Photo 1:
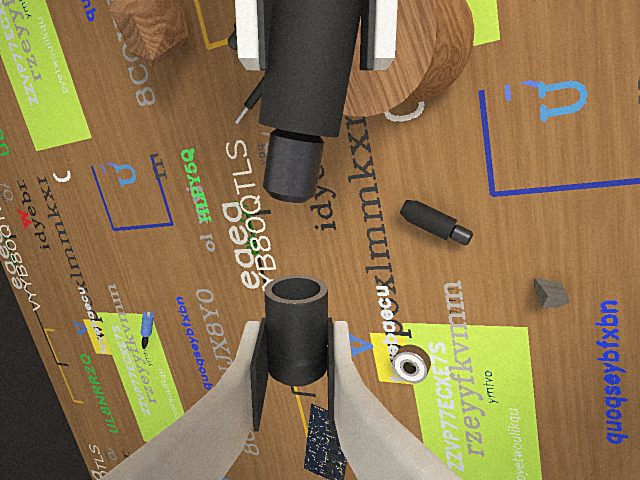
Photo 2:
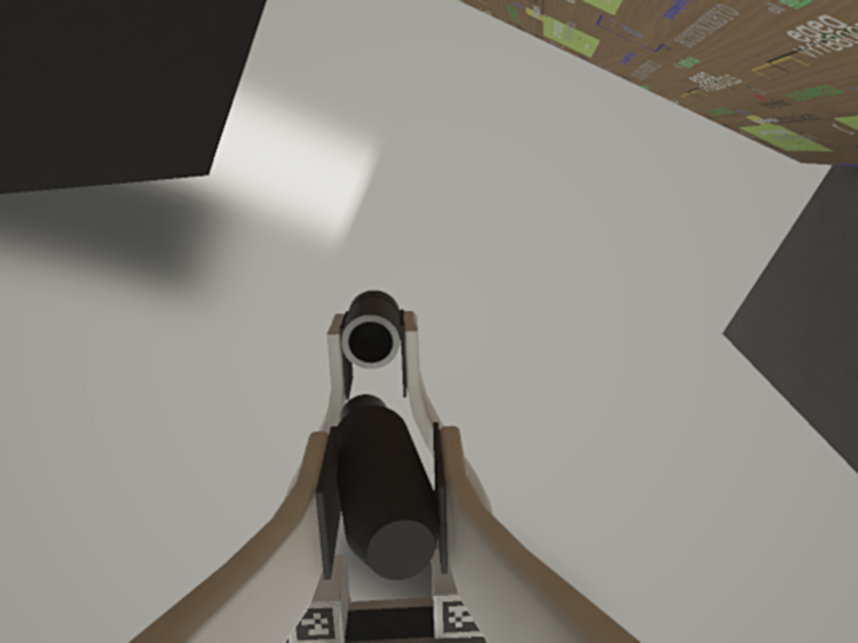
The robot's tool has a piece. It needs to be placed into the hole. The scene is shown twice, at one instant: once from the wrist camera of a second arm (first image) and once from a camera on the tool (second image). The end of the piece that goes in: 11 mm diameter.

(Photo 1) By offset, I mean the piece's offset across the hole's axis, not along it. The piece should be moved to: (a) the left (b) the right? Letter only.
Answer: b

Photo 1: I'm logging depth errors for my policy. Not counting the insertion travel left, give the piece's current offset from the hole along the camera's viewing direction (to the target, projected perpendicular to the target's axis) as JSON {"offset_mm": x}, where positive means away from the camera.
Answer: {"offset_mm": -7.5}

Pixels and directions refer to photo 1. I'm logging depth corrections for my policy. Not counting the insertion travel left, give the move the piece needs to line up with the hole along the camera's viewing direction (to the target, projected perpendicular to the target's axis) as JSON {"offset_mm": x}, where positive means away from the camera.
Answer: {"offset_mm": 7.5}

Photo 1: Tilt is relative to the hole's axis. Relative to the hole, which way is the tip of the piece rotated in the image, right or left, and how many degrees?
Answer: Left, 10 degrees

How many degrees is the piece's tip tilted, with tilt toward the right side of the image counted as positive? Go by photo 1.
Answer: -10°

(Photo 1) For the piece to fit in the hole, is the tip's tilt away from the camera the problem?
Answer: No

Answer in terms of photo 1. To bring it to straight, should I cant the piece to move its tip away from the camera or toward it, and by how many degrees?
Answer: Tip away from the camera, 3°

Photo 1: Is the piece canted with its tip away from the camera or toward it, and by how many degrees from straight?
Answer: Tip toward the camera, 3°
